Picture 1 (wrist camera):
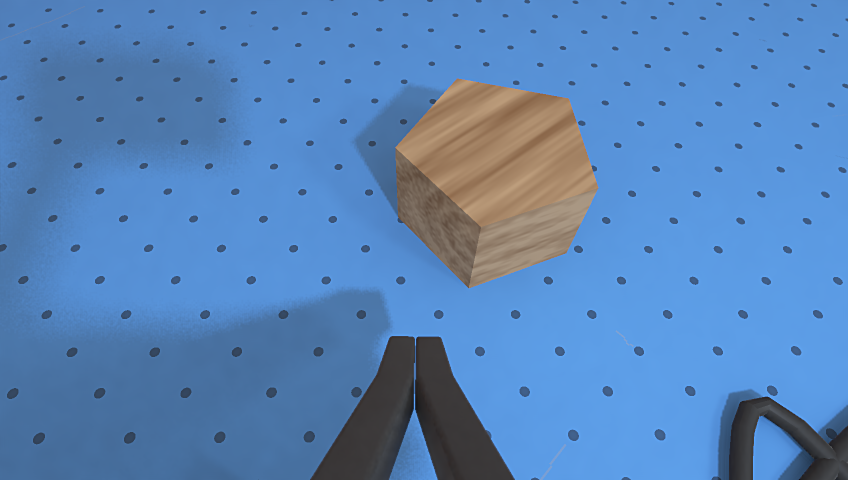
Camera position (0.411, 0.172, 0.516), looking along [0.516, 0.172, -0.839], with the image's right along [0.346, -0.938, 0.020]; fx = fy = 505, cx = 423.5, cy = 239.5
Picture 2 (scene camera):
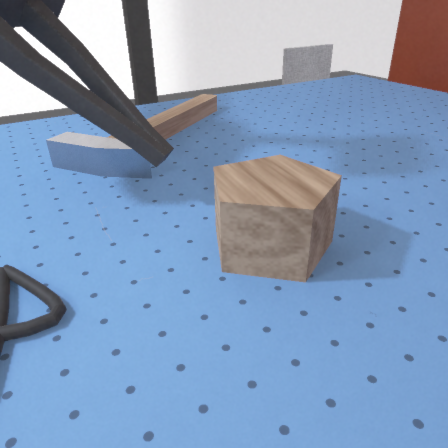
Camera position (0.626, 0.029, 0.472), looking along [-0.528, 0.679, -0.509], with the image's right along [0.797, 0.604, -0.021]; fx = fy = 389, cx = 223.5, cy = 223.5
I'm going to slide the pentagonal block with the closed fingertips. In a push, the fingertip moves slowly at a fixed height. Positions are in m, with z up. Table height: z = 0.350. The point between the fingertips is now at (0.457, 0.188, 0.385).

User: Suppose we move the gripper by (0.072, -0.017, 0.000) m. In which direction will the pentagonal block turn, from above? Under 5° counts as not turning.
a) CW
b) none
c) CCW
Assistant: c
